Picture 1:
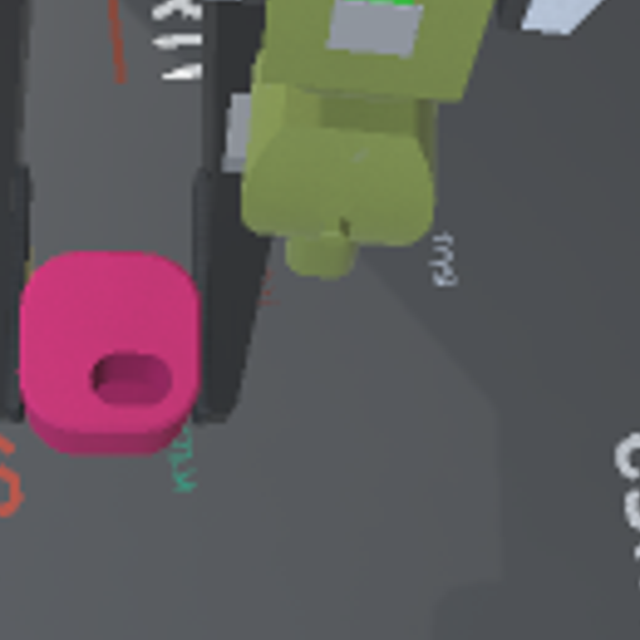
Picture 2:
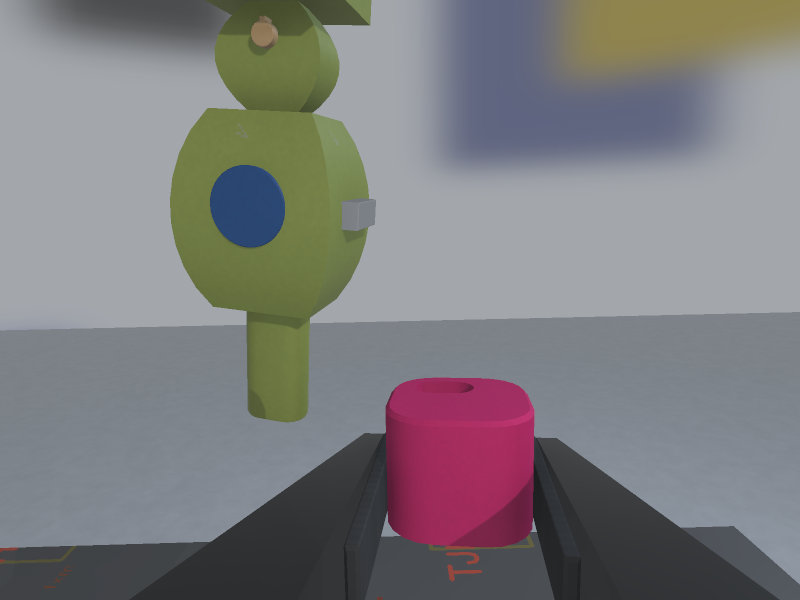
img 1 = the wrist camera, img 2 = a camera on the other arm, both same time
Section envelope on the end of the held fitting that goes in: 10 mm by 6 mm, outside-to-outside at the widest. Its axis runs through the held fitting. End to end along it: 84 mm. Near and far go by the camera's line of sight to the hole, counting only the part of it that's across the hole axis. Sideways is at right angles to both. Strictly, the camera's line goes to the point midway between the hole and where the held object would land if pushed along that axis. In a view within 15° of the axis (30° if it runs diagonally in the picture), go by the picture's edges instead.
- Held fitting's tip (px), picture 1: (319, 258)
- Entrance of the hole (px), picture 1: (131, 379)
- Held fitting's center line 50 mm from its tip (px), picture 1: (355, 65)
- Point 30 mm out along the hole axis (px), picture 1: (141, 322)
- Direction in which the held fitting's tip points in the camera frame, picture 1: [-0.09, 0.31, 0.95]
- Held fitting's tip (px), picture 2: (277, 411)
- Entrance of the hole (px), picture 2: (444, 387)
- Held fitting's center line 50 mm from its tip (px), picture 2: (278, 84)
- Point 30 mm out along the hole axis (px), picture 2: (442, 230)
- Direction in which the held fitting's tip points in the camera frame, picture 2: [-0.06, 0.96, 0.26]
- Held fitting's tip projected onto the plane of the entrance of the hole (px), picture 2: (278, 416)
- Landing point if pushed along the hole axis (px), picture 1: (318, 260)

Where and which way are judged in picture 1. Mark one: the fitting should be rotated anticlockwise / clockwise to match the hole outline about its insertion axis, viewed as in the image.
anticlockwise

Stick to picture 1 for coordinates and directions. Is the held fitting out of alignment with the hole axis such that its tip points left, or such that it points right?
Right

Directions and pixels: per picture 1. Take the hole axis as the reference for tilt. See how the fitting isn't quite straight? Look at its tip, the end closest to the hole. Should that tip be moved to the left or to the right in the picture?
Left

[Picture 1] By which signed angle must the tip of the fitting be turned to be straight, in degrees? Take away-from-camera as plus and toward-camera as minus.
+5°

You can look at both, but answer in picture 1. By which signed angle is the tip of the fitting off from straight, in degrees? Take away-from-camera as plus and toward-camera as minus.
-5°

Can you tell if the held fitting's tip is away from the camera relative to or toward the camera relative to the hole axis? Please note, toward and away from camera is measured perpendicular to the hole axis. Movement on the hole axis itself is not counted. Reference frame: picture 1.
Away

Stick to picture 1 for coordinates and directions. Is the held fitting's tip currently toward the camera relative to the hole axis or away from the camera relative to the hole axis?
Away

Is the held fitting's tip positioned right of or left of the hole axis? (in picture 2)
Left

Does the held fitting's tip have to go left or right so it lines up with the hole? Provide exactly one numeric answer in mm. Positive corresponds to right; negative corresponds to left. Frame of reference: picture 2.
29.5
